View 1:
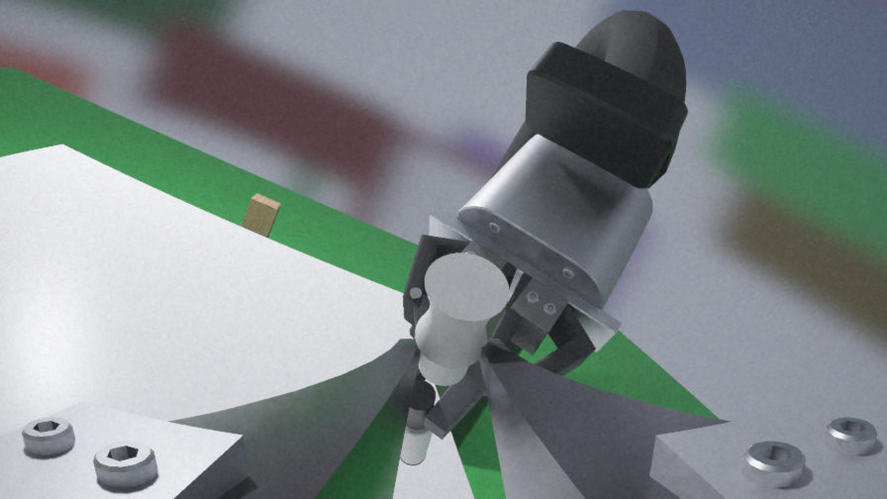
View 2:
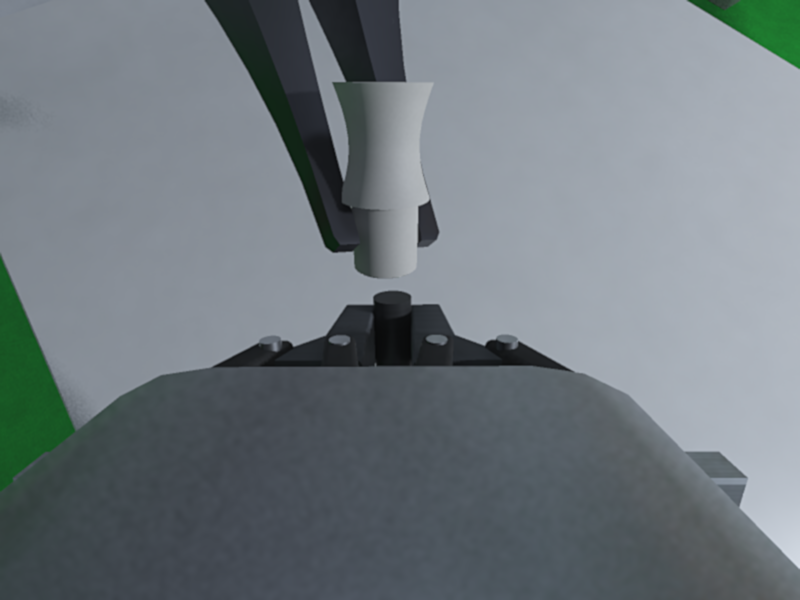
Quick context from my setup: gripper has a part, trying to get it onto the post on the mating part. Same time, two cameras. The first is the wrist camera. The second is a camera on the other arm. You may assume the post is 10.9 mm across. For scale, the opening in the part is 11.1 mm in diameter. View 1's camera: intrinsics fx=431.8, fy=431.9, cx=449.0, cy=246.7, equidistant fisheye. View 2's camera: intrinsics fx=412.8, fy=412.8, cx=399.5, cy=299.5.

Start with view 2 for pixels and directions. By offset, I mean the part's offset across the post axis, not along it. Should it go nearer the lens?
No
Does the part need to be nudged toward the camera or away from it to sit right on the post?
Away from it
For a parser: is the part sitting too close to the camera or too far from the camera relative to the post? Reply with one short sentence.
It is too close to the camera.
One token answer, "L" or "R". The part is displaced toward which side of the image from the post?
L
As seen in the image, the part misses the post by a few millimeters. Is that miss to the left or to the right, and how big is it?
To the left, 1.6 mm
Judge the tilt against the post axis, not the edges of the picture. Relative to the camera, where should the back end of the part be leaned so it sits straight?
Away from the camera
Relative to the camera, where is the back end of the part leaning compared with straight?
Toward the camera
